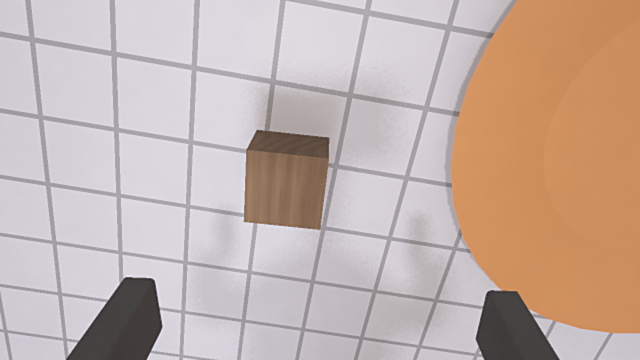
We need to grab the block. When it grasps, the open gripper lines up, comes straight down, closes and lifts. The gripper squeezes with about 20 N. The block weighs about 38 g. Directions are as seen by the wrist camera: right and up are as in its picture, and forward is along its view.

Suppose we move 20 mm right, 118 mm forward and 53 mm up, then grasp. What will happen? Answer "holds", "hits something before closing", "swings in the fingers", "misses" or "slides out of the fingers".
hits something before closing
